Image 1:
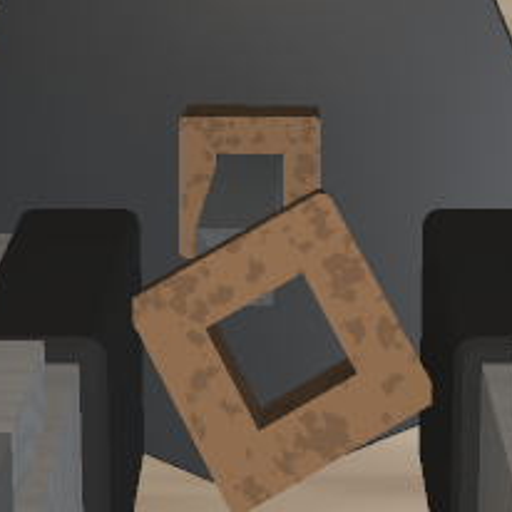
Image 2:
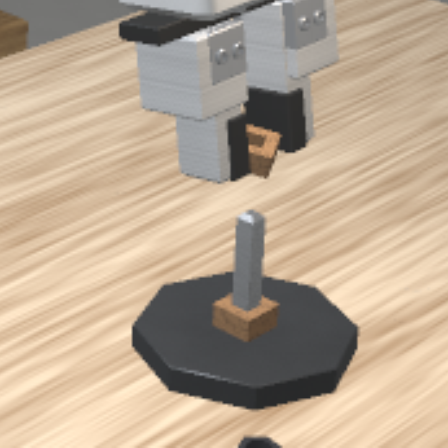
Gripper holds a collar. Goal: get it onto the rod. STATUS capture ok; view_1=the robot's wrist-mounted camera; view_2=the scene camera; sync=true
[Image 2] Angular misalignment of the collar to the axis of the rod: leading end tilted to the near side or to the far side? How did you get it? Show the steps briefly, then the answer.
Leading end at (248, 160)
10 mm back along its center line: (254, 135)
If it were straight, that would be at (250, 133)
The difference has a component of 1.6 px to the near side
At about 1.2 px/mm, that's 1.6 / 1.2 = 1.3 mm
Its back end leans asin(1.3 / 10) = 7° that way, so its leading end points to the far side
Answer: Far side

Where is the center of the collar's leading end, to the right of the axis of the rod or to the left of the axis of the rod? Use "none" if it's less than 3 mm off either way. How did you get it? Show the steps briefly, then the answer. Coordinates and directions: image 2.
Leading end at (248, 160), rod at (251, 212)
Gap along the axis ≈ 21.4 mm
Pushed straight on, it lands at (245, 218)
Its miss has a component of 5.8 px left
Scale that way ≈ 2.9 px/mm
Offset = 5.8 / 2.9 = 2.0 mm
Answer: none

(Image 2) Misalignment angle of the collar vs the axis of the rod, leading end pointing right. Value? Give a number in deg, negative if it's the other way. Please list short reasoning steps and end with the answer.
Leading end at (248, 160)
10 mm back along its center line: (254, 135)
If it were straight, that would be at (250, 133)
The difference has a component of 3.9 px right
At about 2.94 px/mm, that's 3.9 / 2.94 = 1.3 mm
Its back end leans asin(1.3 / 10) = 7° that way, so its leading end points left
Answer: -7

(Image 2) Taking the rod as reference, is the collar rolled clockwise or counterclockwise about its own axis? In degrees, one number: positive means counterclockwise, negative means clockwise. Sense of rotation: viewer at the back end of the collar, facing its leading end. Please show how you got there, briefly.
Across its leading end, its midline runs from (225, 153) to (272, 167)
Matched to the rod, that would run from (230, 148) to (267, 172)
So it's rolled about 29° counterclockwise
Answer: 29

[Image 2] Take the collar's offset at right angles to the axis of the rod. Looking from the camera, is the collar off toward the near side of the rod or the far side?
Near side

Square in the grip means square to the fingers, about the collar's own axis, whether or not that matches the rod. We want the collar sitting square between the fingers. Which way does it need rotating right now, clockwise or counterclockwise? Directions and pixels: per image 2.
It needs rotating clockwise, by 29°.

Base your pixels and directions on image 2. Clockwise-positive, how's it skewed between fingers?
-29°
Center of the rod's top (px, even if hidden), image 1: (232, 272)
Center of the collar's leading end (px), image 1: (281, 334)
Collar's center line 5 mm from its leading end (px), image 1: (281, 343)
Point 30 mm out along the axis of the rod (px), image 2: (256, 131)
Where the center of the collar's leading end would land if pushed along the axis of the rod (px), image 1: (286, 257)
